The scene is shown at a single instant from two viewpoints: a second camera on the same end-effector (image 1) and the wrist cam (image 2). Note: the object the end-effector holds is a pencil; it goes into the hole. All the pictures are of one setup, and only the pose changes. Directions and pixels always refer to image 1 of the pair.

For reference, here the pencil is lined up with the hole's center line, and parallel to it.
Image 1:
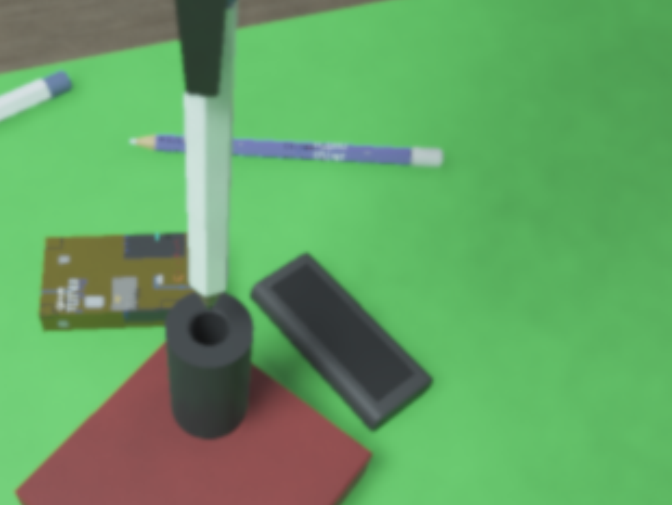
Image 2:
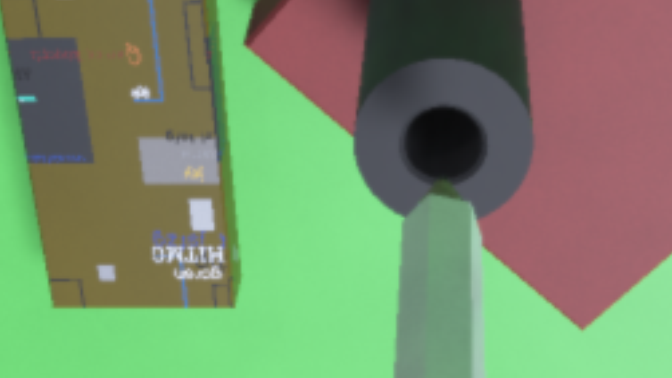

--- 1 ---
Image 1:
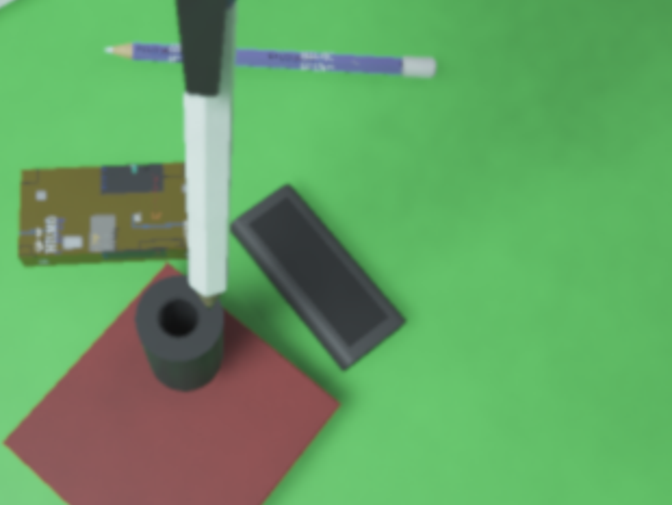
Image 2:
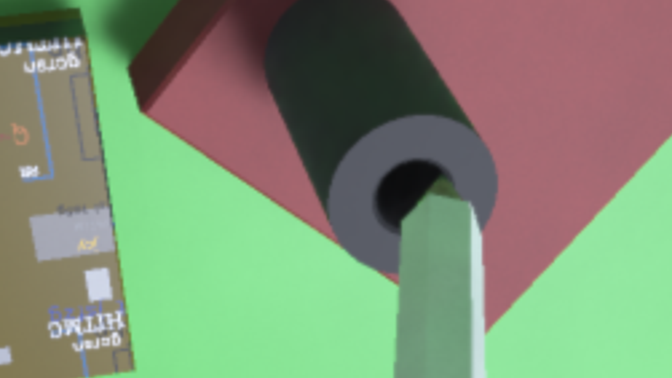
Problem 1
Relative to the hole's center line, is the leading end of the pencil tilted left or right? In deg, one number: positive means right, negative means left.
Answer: -1

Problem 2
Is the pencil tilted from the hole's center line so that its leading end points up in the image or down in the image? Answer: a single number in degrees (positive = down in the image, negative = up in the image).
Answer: 16

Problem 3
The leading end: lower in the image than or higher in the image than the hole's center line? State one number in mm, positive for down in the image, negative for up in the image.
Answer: 0.6

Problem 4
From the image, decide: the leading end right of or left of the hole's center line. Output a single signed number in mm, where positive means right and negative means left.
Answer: 8.8
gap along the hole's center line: 11.6 mm

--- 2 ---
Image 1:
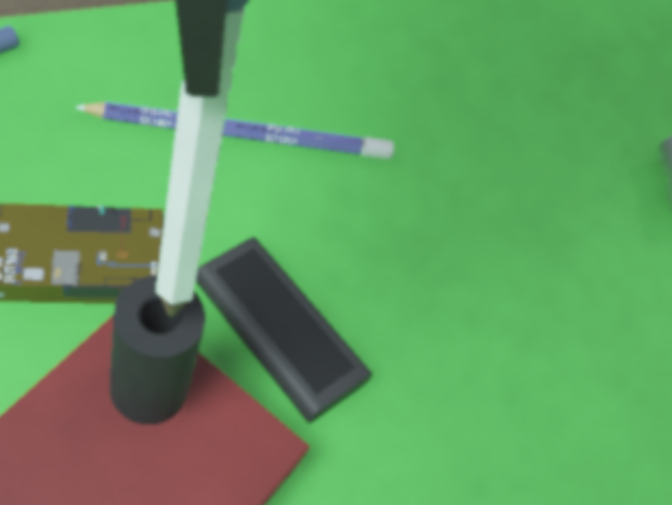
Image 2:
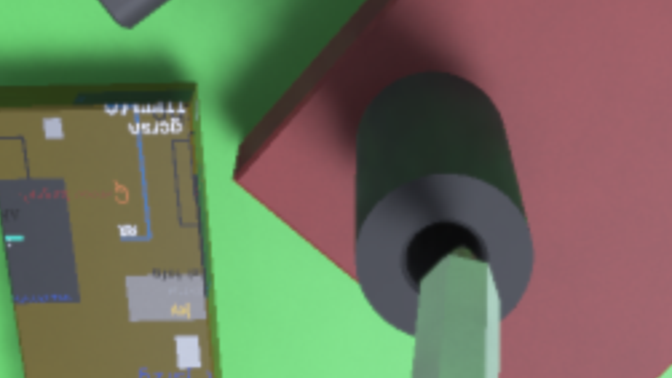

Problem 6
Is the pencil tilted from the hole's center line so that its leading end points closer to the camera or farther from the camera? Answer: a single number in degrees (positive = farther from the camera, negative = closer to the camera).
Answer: -4

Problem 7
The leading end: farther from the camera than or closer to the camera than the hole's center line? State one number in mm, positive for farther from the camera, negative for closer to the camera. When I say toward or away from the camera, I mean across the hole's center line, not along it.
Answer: -1.9

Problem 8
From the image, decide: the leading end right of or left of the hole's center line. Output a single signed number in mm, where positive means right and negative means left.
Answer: 3.1
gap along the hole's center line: 2.9 mm

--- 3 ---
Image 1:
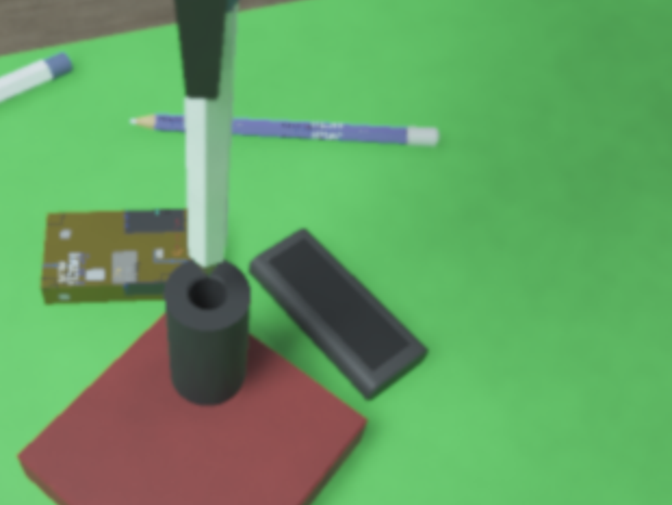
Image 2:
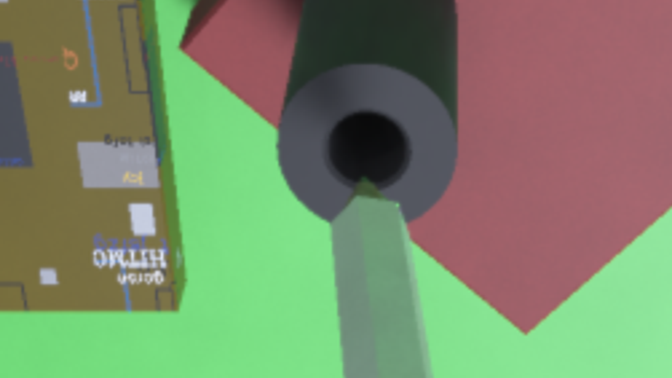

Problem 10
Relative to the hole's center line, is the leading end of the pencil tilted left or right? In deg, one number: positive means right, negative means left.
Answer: 0

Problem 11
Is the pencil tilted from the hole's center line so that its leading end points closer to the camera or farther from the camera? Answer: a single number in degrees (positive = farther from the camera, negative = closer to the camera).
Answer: 6

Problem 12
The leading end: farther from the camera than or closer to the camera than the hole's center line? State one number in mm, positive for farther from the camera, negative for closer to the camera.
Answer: 0.0

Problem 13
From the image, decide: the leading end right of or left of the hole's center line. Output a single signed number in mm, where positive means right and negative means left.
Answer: 0.0
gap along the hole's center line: 9.0 mm

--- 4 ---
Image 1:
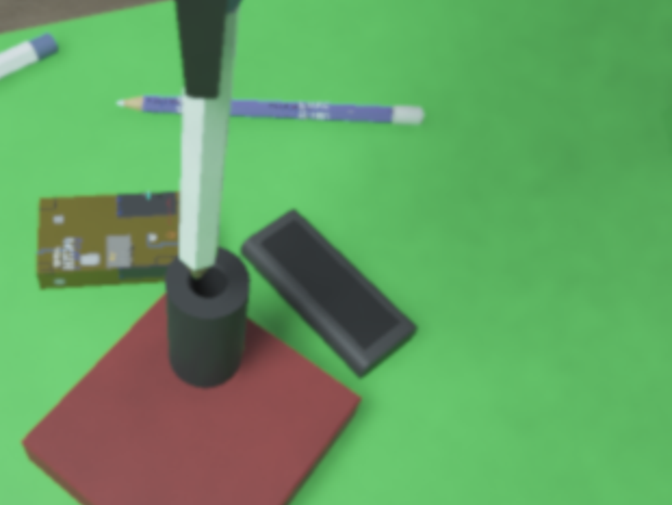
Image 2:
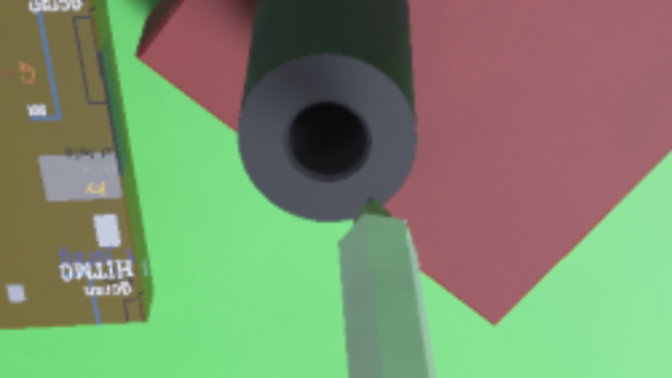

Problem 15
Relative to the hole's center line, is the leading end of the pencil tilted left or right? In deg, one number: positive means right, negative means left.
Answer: -1

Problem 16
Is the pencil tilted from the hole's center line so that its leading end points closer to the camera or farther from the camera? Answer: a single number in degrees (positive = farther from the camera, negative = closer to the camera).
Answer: 3

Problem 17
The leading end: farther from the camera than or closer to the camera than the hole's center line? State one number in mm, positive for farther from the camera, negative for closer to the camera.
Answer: -6.3

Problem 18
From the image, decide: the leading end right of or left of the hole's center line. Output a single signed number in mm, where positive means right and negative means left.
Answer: -3.2
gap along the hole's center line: 11.6 mm
